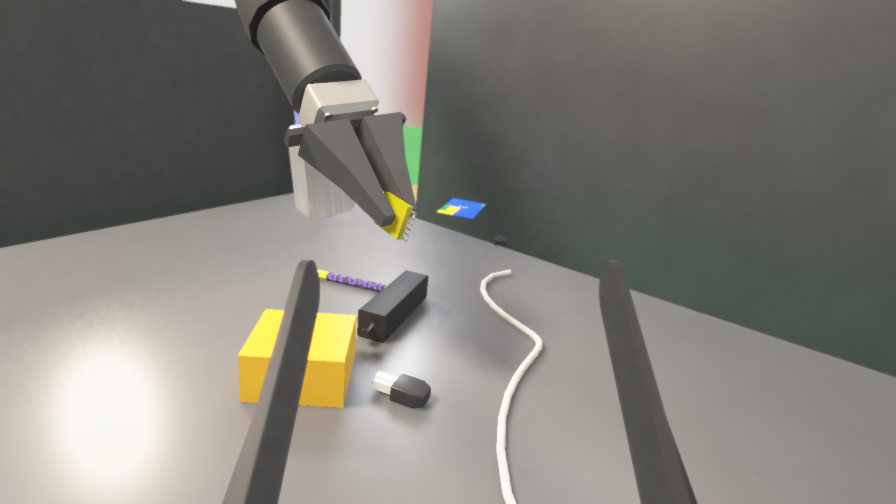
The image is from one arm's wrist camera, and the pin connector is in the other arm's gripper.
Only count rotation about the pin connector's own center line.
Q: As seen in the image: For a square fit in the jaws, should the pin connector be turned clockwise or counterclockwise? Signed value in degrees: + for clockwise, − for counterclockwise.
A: -21
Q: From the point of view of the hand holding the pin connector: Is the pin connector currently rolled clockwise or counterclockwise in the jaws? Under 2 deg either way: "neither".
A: Counterclockwise
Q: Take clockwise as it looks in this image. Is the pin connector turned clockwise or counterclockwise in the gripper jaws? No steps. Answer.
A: Clockwise
